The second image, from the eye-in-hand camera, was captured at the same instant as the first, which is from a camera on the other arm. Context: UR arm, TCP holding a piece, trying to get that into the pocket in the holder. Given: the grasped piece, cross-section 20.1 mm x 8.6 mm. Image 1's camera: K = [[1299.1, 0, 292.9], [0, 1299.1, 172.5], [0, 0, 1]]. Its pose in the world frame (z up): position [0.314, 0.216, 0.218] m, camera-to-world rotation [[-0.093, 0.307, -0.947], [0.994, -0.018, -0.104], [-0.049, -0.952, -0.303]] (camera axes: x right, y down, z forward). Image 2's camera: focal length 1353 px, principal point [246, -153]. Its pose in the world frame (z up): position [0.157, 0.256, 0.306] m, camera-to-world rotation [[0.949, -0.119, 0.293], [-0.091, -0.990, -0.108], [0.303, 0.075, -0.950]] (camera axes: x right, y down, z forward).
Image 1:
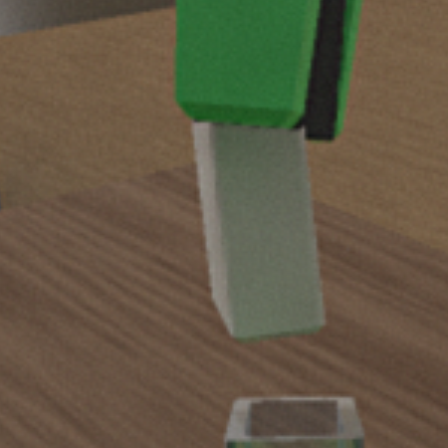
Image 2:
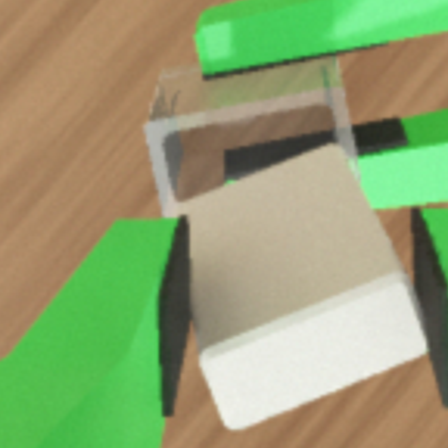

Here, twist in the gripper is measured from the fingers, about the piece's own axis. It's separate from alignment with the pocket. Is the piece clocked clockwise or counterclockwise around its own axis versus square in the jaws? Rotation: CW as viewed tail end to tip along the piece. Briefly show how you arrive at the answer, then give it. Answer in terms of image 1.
Across its tip, its midline runs from [229, 321] to [302, 311]
Square in the fingers, that would run from [229, 318] to [302, 313]
So it's rolled about 17° counterclockwise
So: counterclockwise
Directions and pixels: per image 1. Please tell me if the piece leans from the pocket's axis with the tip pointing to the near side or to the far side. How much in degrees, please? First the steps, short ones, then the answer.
If it were straight, the piece would be seen about 85° from end-on
It's seen about 77° from end-on
Its tail end leans 85 - 77 = 8° to the near side, so its tip points to the far side
So: 8° to the far side
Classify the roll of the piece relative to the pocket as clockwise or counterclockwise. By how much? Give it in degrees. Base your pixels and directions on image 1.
8° counterclockwise
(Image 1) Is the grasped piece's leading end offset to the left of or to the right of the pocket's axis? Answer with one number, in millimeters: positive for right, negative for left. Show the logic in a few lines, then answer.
Tip at [266, 316], pocket at [294, 416]
Gap along the axis ≈ 10.0 mm
Pushed straight in, it lands at [268, 419]
Its miss has a component of 25.9 px left
Scale that way ≈ 10.22 px/mm
Offset = 25.9 / 10.22 = 2.5 mm
So: -2.5
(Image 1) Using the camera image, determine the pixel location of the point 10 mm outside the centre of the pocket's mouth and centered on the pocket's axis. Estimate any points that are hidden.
[291, 314]
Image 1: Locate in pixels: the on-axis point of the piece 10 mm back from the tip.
[254, 215]
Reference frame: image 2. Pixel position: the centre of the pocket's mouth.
[253, 154]
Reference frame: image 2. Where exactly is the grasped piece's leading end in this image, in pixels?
[266, 205]
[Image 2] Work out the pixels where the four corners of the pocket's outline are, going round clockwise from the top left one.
[159, 133], [331, 101], [346, 175], [175, 207]
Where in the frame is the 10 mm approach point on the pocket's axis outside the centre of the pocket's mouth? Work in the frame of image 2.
[252, 185]
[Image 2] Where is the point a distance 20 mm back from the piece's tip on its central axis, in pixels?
[297, 293]
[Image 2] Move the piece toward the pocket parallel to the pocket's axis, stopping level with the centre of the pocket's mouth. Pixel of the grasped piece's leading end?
[266, 173]
